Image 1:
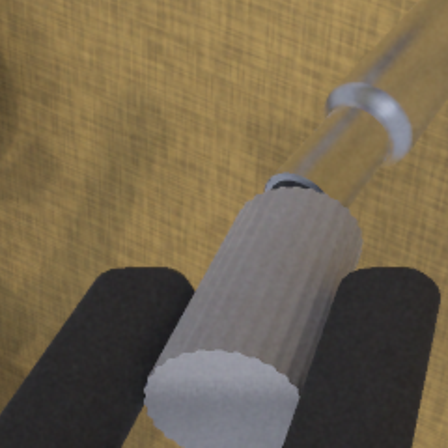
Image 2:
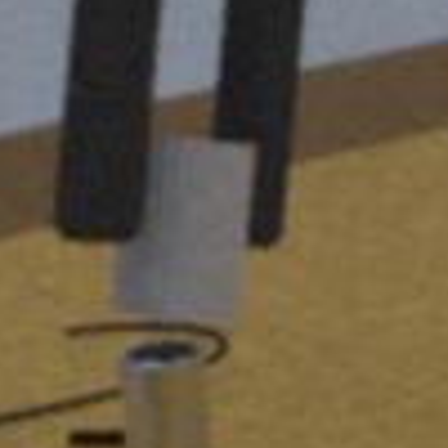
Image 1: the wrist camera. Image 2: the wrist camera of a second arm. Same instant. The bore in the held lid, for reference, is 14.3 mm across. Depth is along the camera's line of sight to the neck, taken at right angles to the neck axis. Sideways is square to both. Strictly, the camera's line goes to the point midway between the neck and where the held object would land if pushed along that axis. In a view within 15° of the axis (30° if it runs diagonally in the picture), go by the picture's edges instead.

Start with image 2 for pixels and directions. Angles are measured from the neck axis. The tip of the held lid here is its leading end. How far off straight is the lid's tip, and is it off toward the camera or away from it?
11°, toward the camera
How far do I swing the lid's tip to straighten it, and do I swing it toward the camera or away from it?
11°, away from the camera
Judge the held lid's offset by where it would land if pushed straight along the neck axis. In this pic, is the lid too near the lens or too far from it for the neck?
Too far
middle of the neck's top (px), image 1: [298, 207]
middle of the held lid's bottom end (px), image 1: [299, 236]
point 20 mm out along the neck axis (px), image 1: [208, 315]
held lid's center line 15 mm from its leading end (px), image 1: [260, 326]
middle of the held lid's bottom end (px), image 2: [173, 314]
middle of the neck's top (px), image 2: [160, 352]
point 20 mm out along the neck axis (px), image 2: [147, 220]
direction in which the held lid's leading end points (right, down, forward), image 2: [-0.10, 0.99, 0.09]
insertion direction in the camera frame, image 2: [0.08, 0.95, 0.29]
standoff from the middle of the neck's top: 4.9 mm
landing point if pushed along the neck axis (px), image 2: [176, 345]
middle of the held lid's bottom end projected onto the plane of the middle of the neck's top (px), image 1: [318, 213]
